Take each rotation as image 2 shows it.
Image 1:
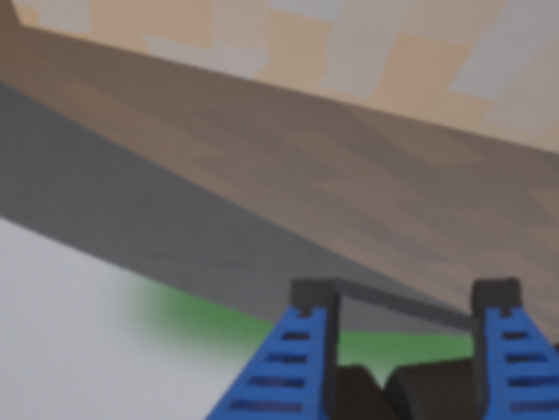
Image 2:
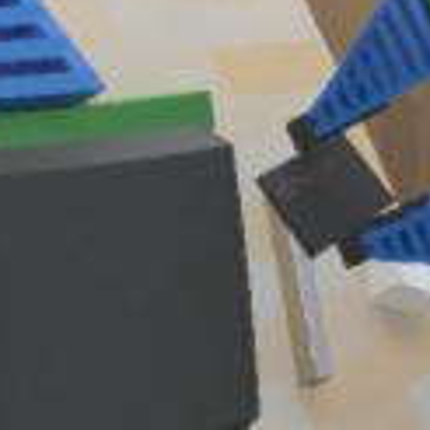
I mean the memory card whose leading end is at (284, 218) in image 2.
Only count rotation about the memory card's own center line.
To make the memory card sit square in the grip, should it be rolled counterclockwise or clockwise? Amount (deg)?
16° clockwise
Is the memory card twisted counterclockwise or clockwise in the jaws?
counterclockwise
